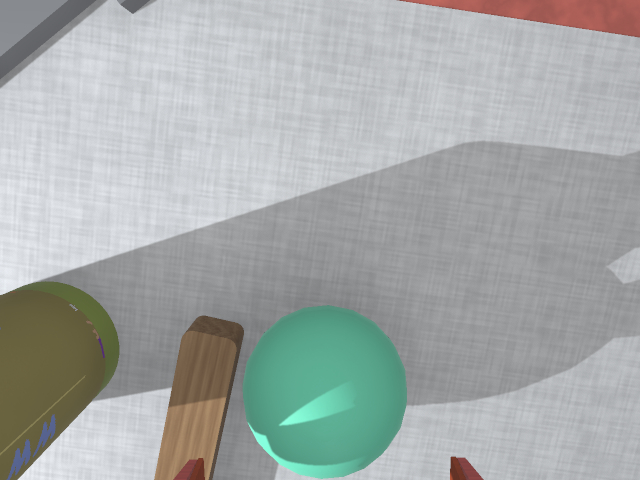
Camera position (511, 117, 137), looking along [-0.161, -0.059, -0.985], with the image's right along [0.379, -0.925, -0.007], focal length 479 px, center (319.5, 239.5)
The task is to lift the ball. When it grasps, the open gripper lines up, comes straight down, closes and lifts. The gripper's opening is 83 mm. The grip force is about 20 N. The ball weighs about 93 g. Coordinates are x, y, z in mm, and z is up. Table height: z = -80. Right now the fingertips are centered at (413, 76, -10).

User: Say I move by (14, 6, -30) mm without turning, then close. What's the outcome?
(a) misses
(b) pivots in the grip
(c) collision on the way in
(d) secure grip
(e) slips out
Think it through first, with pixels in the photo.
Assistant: Open fingertips: (220, 389) and (430, 388)
Their height above the table: 40 mm
Way in: clear.
The fingers overlap it by 27 mm from their tips.
Width at the pads: 64 mm
Once gripped, the pads press on it about 10° from head-on.
Weight: about 93 g
Center of mass: (324, 387), 3 mm horizontally from the middle of where it's gripped
The pads can hold that.
Answer: d

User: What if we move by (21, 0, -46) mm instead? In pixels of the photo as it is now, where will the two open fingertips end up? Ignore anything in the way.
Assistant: (248, 362) and (442, 360)

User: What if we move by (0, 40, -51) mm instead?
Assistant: (148, 367) and (336, 365)
